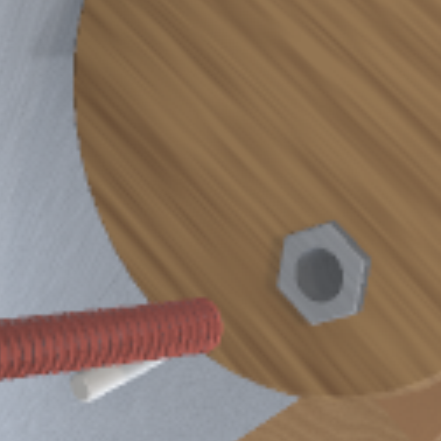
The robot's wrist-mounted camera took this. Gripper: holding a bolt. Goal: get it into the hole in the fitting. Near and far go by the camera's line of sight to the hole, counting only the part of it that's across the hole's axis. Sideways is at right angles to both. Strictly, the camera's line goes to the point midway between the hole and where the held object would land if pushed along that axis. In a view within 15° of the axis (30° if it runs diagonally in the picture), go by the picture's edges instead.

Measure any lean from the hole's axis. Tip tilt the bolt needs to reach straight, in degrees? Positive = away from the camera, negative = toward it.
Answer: +12°
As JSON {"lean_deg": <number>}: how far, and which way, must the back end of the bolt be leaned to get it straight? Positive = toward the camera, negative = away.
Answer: {"lean_deg": 12}
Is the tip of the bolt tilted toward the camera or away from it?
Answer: toward
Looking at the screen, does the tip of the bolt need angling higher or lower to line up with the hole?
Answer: Higher
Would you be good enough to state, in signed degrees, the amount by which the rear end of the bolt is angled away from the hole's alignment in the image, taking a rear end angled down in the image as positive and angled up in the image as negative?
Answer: -11°
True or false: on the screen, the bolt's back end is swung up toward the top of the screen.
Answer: True
